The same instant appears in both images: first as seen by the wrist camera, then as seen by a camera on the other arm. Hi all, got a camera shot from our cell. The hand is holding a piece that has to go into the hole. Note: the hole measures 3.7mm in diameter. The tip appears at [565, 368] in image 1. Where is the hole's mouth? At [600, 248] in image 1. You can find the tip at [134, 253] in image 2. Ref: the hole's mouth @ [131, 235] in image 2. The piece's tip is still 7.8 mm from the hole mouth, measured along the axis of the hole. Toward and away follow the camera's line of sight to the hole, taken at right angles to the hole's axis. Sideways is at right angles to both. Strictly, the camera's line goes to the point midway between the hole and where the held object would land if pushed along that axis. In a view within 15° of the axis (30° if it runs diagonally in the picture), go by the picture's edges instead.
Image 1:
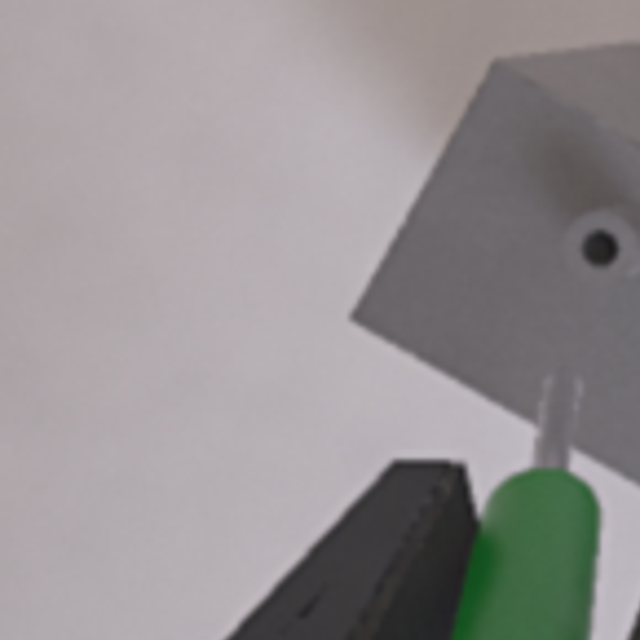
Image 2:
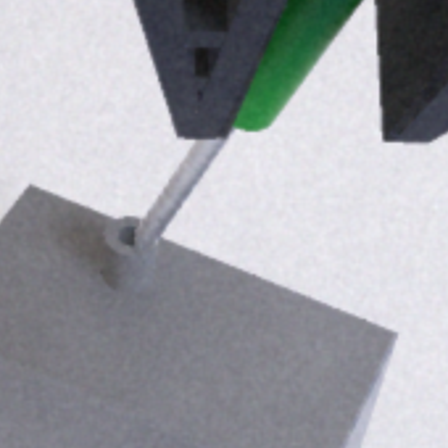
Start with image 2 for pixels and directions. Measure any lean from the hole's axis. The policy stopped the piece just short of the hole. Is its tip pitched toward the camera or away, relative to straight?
Its tip is pitched away from the camera.
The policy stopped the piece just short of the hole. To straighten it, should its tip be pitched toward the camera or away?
Its tip should be pitched toward the camera.
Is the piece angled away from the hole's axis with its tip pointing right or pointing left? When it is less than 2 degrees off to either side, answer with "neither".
Left
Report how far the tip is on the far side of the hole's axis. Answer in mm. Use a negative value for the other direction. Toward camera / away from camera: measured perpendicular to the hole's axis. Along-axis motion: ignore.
-10.0
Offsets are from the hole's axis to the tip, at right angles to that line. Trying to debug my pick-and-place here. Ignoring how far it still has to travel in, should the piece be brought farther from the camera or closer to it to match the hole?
Farther
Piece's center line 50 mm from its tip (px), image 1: [524, 629]
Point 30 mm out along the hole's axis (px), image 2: [146, 66]
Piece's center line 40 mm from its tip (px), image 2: [269, 56]
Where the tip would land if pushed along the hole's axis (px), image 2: [131, 292]
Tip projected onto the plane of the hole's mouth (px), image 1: [594, 351]
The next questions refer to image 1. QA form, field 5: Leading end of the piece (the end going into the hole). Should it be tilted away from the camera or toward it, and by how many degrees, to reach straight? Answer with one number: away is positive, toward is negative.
-11°
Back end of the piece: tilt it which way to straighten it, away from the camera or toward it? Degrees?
Away from the camera, 11°
